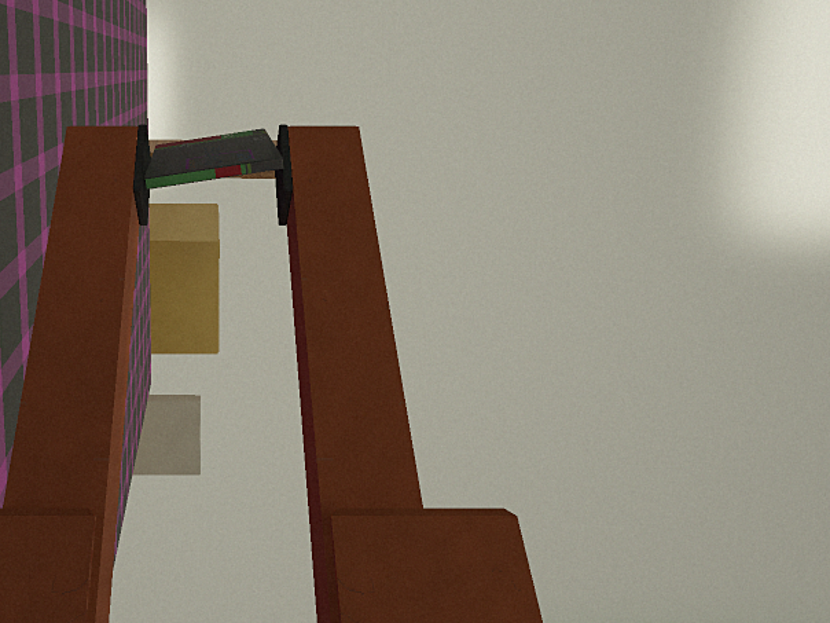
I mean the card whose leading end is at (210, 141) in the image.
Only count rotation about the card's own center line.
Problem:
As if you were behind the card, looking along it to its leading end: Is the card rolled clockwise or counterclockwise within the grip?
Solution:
counterclockwise
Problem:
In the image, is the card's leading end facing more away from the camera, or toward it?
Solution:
away
